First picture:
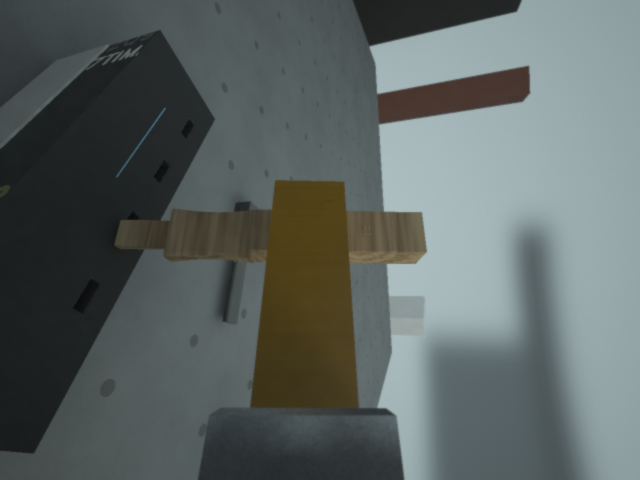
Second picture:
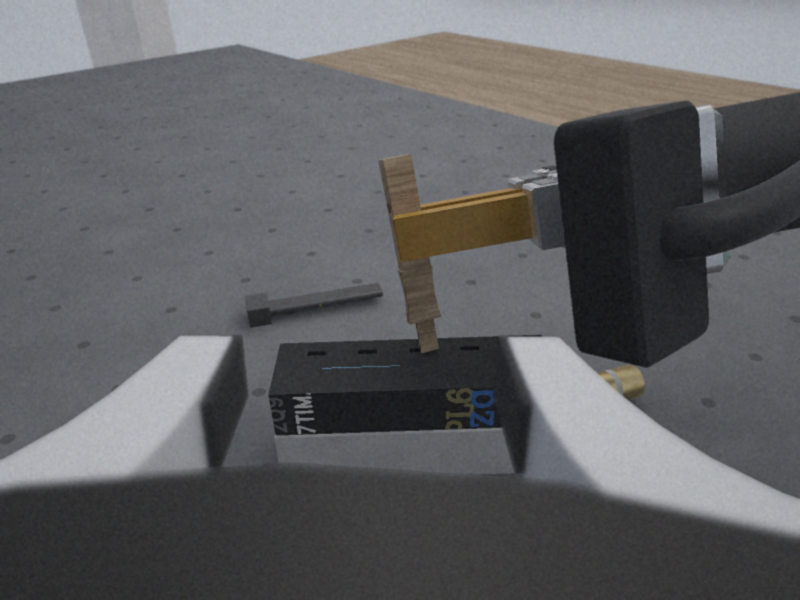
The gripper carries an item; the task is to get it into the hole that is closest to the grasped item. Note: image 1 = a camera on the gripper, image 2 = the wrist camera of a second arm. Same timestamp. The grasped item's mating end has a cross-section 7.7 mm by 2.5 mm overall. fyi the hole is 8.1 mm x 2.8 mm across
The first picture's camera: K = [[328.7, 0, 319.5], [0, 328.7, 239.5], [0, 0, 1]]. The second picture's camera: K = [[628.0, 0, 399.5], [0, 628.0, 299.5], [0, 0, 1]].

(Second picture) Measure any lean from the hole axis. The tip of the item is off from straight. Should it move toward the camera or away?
away
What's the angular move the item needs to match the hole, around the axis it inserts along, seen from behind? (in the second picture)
14 degrees clockwise
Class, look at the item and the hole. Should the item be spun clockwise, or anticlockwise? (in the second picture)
clockwise
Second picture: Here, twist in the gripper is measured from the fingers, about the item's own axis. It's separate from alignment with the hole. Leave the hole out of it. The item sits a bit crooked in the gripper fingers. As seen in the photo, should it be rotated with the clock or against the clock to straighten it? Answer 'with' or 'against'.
with
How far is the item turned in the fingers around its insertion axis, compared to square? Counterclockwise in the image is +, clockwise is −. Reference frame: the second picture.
14°
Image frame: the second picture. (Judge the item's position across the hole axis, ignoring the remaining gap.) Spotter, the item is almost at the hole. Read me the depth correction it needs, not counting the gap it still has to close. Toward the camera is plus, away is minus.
-1.5 mm
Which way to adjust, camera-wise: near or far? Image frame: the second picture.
Far.
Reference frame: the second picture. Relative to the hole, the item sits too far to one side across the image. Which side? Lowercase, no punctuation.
right
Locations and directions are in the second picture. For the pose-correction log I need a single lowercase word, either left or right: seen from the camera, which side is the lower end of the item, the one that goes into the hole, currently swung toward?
right
